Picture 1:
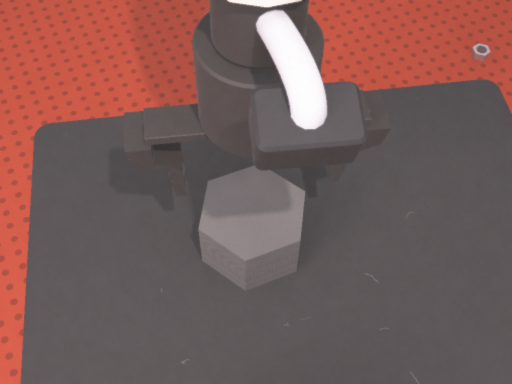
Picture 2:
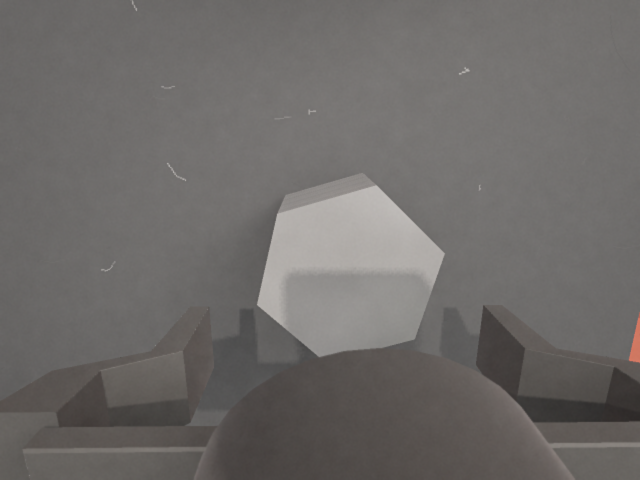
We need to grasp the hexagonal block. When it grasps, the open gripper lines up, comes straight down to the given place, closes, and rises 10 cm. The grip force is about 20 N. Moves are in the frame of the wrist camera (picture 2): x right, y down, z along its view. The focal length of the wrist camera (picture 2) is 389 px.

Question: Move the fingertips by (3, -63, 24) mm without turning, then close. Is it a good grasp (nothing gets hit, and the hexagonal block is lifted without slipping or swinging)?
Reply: No
